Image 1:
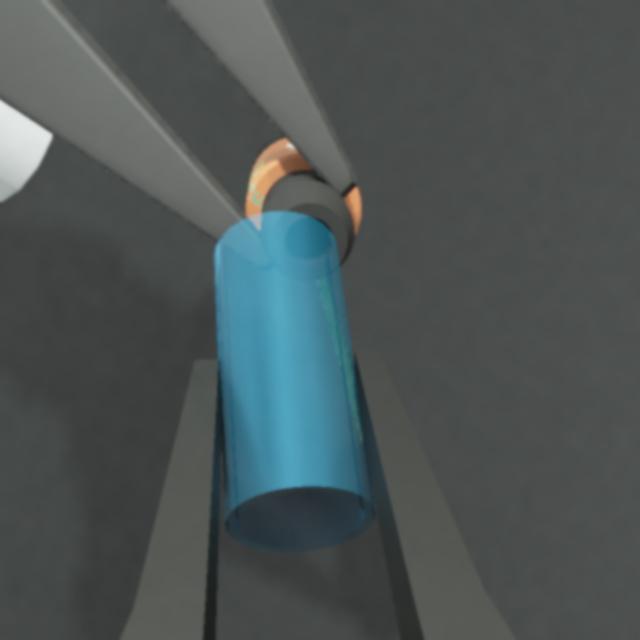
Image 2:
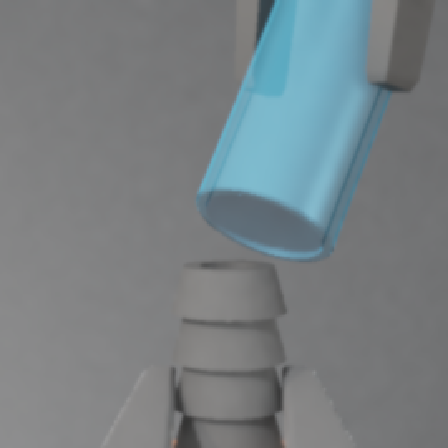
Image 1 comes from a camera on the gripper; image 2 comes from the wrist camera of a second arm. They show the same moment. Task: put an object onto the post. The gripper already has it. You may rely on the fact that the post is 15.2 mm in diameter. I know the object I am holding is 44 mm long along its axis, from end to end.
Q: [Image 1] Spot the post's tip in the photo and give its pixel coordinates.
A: (309,241)
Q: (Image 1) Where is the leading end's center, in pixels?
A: (275,254)
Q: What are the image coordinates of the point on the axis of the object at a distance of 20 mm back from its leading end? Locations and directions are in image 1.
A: (285,362)
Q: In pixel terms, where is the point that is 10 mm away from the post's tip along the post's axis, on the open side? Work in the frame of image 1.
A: (312,256)
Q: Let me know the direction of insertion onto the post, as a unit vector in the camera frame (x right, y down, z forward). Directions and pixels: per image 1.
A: [0.03, -0.39, 0.92]
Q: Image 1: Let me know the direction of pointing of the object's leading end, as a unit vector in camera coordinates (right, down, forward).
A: [-0.05, -0.84, 0.54]
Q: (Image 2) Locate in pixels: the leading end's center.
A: (263,227)
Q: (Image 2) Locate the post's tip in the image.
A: (228,265)
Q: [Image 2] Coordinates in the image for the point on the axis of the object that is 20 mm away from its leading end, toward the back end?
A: (316,92)
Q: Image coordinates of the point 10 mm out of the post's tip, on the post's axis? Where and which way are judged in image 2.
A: (228,186)
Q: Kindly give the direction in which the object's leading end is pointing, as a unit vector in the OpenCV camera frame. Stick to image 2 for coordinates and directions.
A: [-0.35, 0.91, -0.22]
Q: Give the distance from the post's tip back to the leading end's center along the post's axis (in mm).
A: 5.1
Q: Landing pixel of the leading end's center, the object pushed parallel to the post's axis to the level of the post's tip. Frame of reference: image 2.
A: (263,268)
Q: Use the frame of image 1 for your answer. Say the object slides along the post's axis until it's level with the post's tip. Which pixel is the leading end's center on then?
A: (275,247)
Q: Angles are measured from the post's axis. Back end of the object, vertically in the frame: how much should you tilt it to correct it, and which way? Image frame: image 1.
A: 34.1°, up
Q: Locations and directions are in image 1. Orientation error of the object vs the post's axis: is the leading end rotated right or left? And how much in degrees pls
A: 4.1 deg left
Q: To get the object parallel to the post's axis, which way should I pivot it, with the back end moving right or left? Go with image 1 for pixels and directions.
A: left
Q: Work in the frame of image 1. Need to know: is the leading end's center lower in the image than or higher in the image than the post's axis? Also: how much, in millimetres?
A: 0.9 mm lower
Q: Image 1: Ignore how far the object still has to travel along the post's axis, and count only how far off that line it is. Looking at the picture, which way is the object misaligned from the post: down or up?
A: Down
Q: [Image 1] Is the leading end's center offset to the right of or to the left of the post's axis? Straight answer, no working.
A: left
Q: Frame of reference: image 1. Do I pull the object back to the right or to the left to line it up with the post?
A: right
